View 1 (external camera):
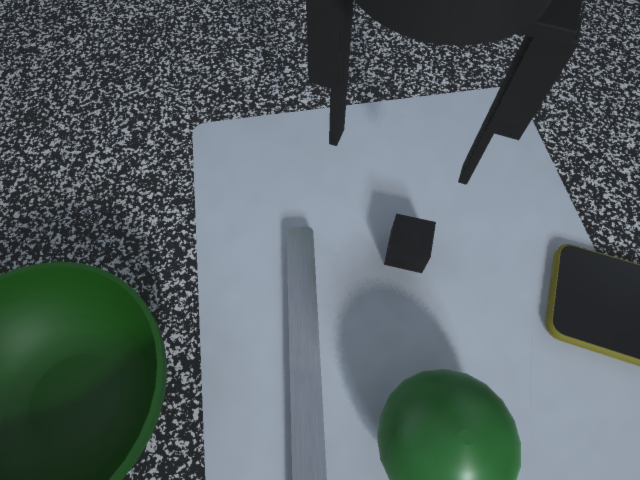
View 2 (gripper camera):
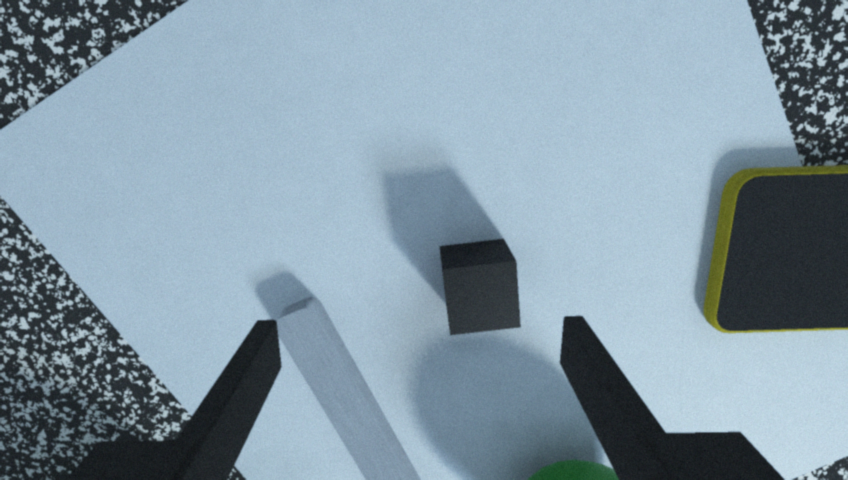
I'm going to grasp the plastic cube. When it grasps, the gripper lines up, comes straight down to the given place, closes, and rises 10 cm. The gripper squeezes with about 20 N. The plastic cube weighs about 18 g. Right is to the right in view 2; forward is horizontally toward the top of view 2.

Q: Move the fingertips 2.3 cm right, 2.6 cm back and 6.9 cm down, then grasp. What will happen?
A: It's held firmly, and lifts cleanly.
